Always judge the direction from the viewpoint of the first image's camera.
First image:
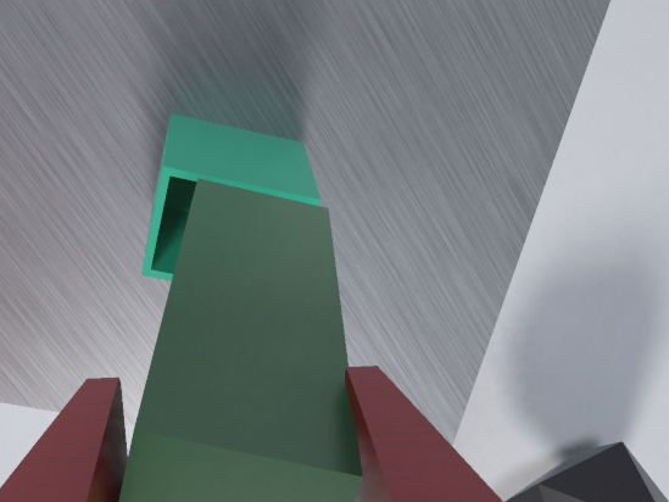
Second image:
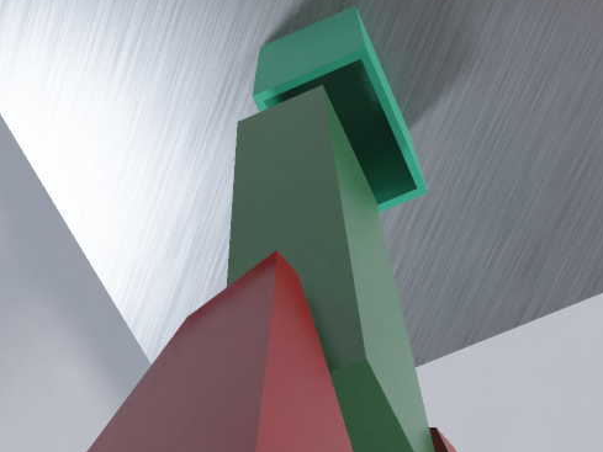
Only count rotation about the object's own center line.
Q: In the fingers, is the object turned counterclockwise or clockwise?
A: Clockwise
